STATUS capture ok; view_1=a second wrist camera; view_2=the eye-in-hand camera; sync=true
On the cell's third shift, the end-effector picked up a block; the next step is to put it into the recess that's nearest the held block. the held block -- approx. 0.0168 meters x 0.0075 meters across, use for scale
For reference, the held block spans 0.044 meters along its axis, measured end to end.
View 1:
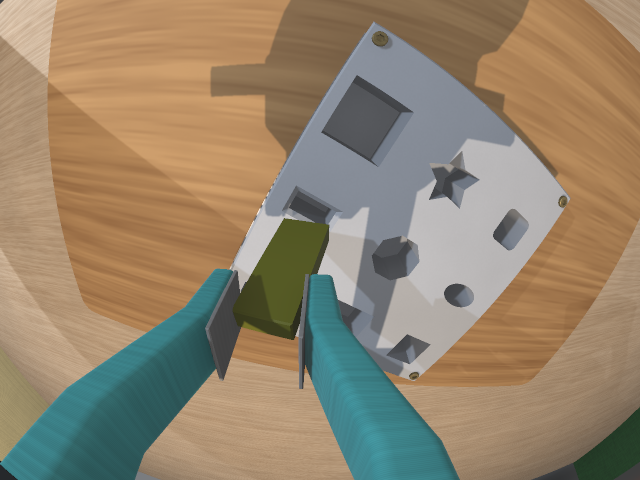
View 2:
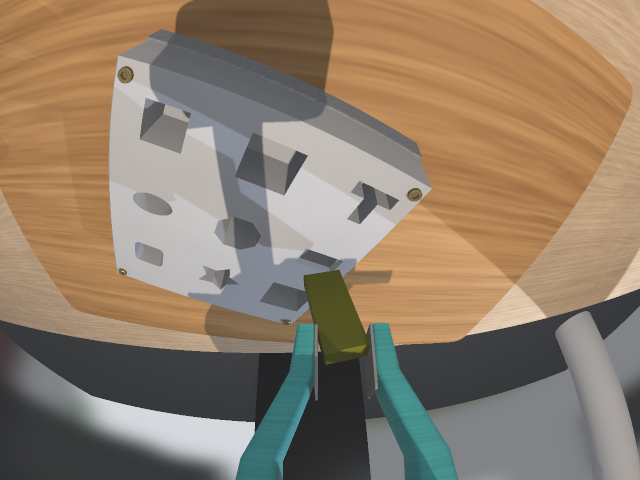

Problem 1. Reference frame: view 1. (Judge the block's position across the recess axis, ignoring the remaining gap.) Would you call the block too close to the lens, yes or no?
No

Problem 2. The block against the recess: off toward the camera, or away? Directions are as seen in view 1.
away

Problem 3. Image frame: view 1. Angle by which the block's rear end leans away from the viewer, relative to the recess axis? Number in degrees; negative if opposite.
16

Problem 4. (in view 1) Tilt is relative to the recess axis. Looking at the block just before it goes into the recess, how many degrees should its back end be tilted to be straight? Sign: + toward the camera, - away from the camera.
+16°

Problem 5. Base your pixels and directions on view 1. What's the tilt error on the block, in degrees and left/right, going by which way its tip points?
11° right

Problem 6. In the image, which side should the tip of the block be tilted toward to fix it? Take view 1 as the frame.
Left

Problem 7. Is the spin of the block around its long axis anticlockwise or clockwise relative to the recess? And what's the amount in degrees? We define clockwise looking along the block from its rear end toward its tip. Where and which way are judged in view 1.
28° anticlockwise

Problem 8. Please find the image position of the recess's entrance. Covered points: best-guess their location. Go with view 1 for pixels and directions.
(312, 211)

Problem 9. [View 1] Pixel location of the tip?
(306, 229)

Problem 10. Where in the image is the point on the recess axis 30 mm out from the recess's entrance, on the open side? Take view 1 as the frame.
(308, 243)

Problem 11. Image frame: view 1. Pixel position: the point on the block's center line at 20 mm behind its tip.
(289, 265)

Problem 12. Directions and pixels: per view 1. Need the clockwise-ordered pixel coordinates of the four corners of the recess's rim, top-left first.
(298, 192), (336, 213), (325, 230), (288, 209)

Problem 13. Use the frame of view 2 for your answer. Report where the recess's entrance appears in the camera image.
(318, 261)

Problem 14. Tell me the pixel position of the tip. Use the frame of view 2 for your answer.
(321, 277)

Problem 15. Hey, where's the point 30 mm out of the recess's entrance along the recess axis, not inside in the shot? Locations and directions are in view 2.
(317, 315)

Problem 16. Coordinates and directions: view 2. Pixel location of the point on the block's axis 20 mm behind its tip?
(331, 308)

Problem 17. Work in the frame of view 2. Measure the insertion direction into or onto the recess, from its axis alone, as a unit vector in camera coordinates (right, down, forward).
[0.01, -0.75, 0.66]

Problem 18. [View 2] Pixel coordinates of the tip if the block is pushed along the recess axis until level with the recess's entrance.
(321, 257)

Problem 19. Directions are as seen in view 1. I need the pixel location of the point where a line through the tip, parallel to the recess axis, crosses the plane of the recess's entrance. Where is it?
(308, 217)

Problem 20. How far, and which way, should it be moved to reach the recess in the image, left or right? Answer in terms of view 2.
1.5 mm left

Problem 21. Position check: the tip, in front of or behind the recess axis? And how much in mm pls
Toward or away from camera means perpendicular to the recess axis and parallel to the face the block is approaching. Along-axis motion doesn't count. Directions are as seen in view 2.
2.9 mm in front

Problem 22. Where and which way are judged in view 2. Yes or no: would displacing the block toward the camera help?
No
